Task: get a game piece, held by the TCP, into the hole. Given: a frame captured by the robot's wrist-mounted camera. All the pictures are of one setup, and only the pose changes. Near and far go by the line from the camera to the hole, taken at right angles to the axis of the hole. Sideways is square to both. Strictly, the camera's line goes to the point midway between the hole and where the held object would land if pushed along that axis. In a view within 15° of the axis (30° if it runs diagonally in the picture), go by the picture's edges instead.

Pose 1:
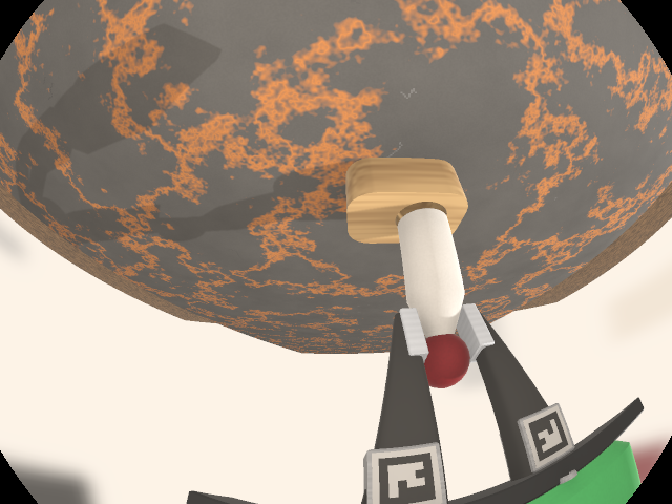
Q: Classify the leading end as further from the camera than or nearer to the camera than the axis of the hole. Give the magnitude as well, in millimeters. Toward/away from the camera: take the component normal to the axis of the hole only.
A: 0 mm
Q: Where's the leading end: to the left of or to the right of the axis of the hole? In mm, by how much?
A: 0 mm

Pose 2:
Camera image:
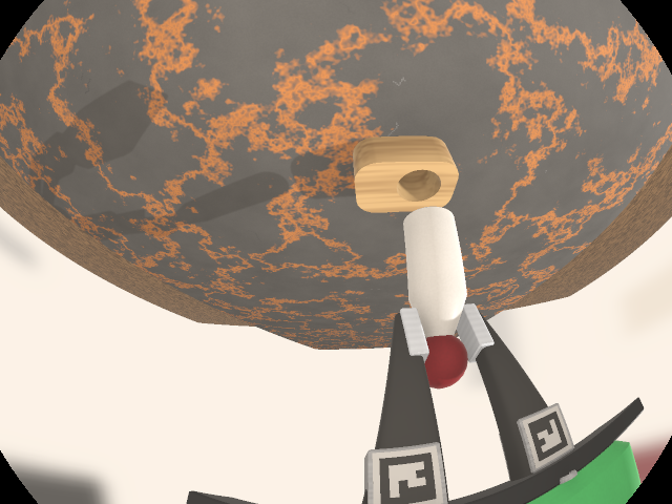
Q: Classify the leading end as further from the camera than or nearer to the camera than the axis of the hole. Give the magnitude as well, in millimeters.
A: nearer, 6 mm

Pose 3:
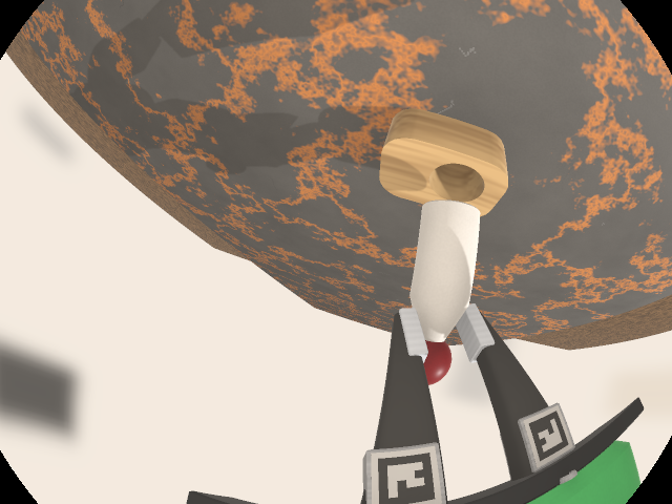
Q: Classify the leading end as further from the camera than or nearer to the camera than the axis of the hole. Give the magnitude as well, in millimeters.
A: nearer, 2 mm
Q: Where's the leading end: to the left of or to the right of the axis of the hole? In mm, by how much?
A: left, 1 mm

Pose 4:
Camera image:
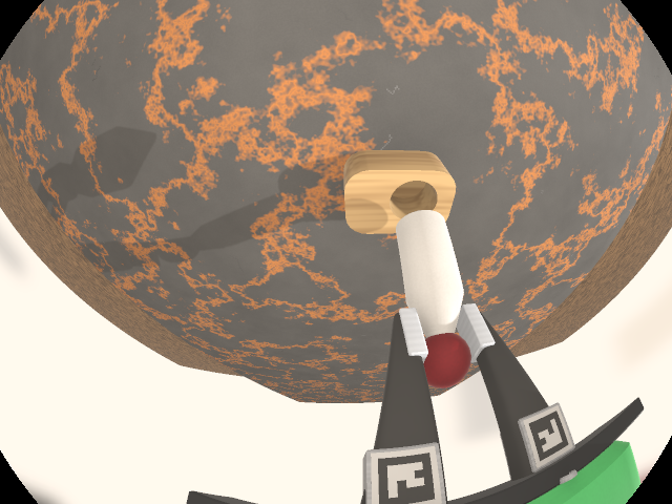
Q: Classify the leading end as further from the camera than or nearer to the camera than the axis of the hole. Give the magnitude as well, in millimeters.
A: further, 3 mm
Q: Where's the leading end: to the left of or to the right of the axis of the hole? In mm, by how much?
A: left, 1 mm

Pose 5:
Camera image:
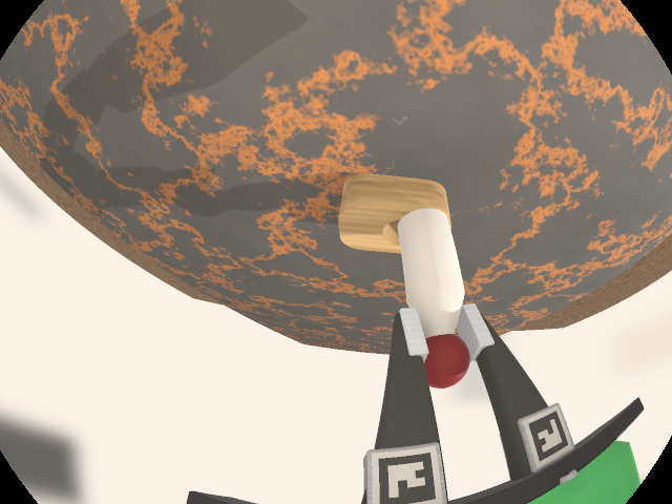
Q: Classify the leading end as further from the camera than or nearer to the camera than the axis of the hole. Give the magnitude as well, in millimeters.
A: nearer, 11 mm
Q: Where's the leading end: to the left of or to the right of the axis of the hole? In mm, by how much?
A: right, 8 mm

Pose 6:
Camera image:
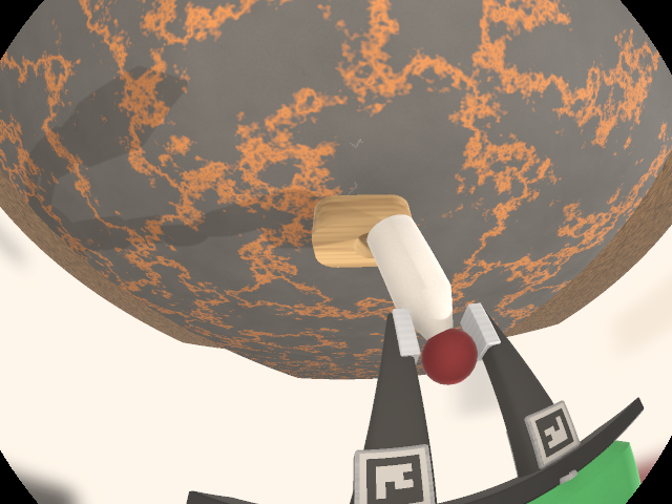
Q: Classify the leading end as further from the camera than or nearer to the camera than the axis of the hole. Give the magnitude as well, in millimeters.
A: nearer, 20 mm
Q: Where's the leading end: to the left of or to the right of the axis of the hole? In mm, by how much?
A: right, 8 mm

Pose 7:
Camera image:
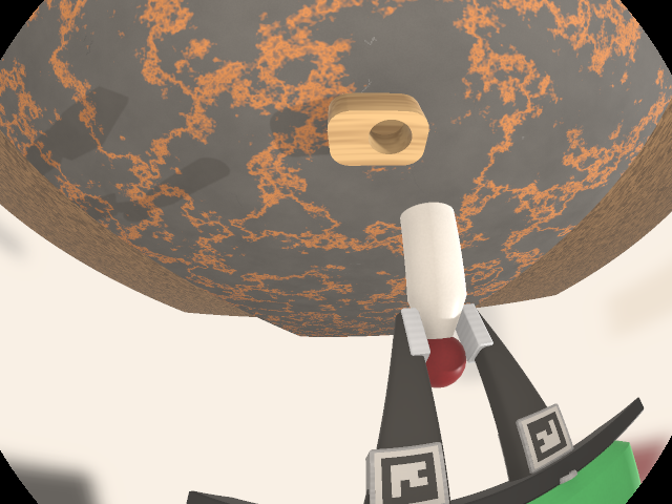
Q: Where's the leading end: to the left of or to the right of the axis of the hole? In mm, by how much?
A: right, 8 mm

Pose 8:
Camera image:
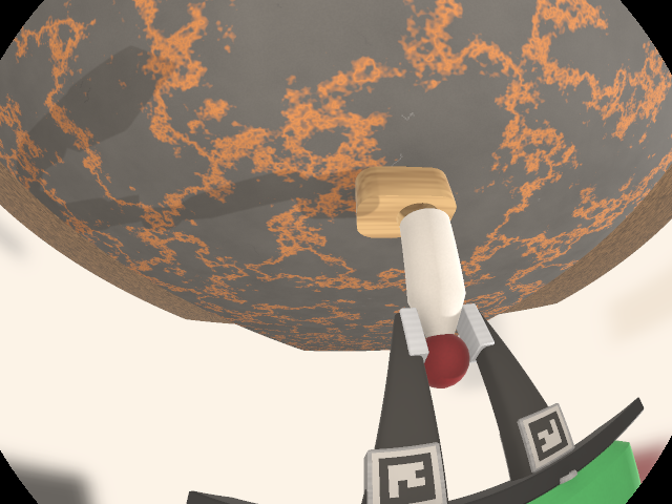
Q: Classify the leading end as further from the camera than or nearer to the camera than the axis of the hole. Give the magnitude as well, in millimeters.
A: nearer, 18 mm
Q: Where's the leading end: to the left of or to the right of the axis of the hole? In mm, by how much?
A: right, 3 mm
